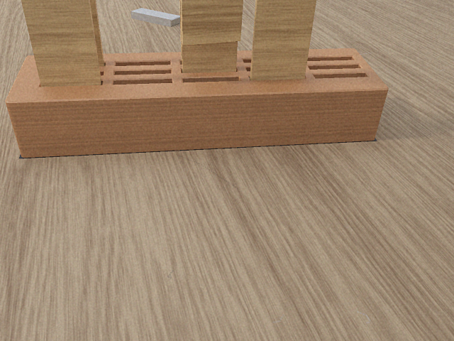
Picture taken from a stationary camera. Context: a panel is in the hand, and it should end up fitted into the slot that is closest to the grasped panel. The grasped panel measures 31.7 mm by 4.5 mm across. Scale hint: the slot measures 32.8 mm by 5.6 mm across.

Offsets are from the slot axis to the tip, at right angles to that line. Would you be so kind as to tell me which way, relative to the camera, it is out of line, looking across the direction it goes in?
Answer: Toward the camera
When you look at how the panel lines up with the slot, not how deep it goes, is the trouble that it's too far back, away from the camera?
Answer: No
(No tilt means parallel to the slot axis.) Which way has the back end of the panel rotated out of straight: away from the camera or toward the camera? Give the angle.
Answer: Toward the camera, 4°
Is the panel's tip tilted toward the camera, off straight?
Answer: No.
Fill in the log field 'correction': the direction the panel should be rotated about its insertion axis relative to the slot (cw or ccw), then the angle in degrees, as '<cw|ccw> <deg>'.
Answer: cw 6
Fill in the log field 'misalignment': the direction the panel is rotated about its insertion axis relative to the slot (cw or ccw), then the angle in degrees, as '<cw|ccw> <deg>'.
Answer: ccw 6
